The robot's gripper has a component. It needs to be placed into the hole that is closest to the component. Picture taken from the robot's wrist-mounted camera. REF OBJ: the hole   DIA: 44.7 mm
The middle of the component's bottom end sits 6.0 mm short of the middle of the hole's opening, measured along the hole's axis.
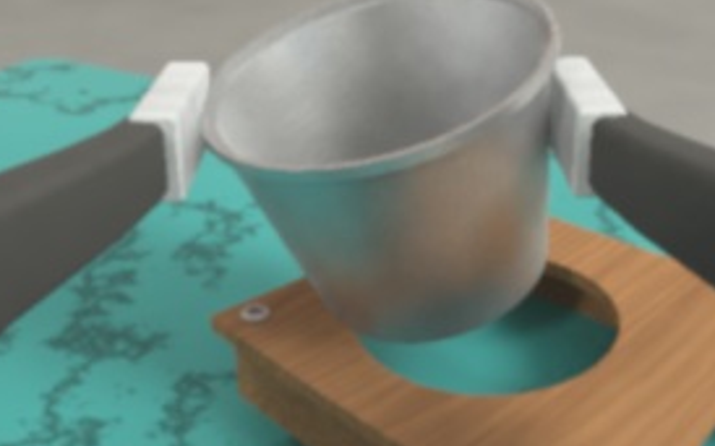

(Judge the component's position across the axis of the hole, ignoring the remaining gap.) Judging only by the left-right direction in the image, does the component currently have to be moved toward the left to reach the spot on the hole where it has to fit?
No
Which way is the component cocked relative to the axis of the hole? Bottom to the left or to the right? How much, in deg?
right, 13°
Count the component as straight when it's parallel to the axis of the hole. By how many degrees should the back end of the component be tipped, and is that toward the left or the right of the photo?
13°, toward the right.
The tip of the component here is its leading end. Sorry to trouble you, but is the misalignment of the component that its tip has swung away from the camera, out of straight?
Yes
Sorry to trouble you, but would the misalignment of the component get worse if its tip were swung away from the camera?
Yes
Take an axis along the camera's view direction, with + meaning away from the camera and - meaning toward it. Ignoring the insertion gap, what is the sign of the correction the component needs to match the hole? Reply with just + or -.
-
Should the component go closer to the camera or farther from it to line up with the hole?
Closer
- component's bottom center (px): (433, 261)
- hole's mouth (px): (487, 315)
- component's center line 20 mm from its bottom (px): (406, 170)
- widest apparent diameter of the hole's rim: 266 px
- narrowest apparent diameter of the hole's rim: 142 px
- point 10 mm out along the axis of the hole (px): (489, 264)
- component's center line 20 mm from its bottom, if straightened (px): (434, 156)
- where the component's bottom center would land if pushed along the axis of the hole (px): (433, 290)
